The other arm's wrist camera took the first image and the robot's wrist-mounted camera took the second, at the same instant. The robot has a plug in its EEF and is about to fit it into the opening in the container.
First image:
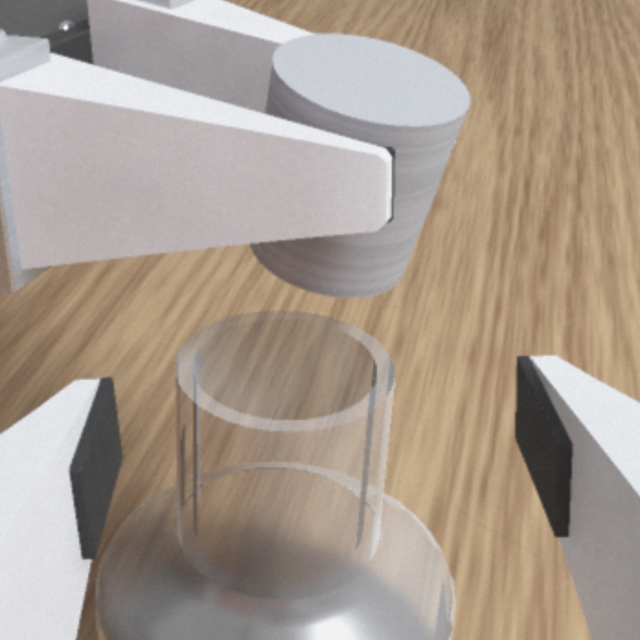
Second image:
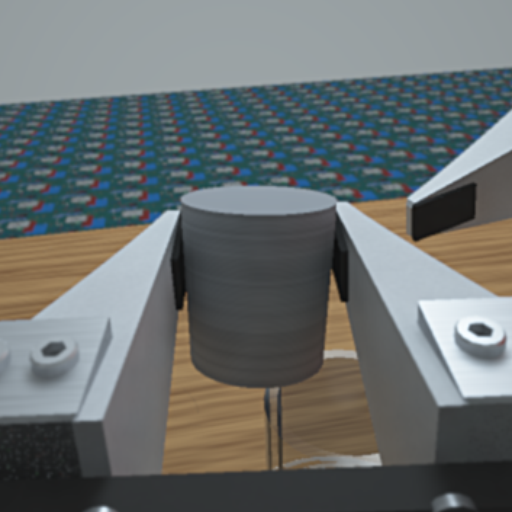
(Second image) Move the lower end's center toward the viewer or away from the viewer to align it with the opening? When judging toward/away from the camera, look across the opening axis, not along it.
away
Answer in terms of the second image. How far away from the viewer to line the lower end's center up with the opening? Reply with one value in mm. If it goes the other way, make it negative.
3
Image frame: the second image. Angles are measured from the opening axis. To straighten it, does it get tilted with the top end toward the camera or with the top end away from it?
Top toward
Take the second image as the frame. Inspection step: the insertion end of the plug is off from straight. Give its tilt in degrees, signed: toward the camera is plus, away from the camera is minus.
11°
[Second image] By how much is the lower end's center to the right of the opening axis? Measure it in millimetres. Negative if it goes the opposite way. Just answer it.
-19
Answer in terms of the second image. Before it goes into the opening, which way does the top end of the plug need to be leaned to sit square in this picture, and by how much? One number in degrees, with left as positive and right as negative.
2°
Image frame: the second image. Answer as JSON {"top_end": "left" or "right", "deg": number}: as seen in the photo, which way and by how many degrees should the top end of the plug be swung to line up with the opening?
{"top_end": "left", "deg": 2}
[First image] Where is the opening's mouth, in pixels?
[285, 365]
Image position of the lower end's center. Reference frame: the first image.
[327, 249]
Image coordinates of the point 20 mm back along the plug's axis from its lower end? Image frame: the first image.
[352, 150]
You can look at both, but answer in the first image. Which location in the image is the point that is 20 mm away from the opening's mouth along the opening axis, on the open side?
[289, 258]
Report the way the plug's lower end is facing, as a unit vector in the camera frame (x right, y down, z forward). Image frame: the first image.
[-0.18, 0.81, 0.56]
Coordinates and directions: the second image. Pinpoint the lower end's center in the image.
[256, 355]
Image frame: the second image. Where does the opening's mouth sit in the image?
[347, 400]
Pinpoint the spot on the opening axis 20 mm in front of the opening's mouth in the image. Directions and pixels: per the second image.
[348, 319]
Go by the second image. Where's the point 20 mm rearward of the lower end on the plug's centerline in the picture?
[257, 262]
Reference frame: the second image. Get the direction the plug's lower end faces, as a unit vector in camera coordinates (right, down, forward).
[-0.01, 0.99, 0.10]
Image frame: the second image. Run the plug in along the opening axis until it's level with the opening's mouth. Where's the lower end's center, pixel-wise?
[258, 406]
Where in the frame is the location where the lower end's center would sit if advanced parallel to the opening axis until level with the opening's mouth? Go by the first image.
[323, 312]
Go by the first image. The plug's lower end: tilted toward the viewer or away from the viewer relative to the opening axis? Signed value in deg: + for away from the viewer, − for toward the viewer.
6
